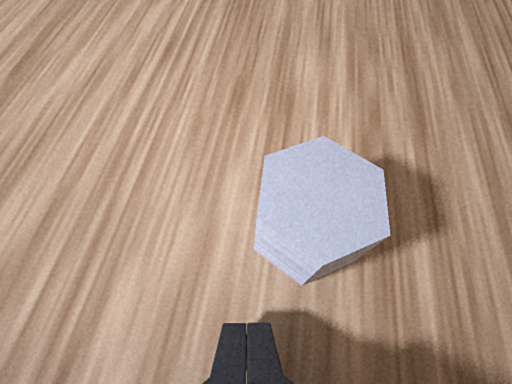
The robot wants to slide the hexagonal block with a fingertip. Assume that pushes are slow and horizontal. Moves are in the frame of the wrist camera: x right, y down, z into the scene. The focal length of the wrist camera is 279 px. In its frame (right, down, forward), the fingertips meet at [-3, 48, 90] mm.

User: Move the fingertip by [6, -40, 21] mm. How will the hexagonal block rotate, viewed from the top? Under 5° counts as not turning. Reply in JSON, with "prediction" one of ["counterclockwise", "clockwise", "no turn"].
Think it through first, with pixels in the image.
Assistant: The push goes from [246, 340] to [262, 211].
In the image, it goes mostly up.
The center of mass is at [312, 213]. Projected to the push's height, it's at [306, 223].
The push's line passes left of the center of mass.
Pushing up, left of the center of mass, turns it clockwise.
Answer: {"prediction": "clockwise"}

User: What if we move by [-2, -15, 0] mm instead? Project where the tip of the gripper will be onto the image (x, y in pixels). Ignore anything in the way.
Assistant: [239, 294]

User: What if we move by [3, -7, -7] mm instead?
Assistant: [255, 330]
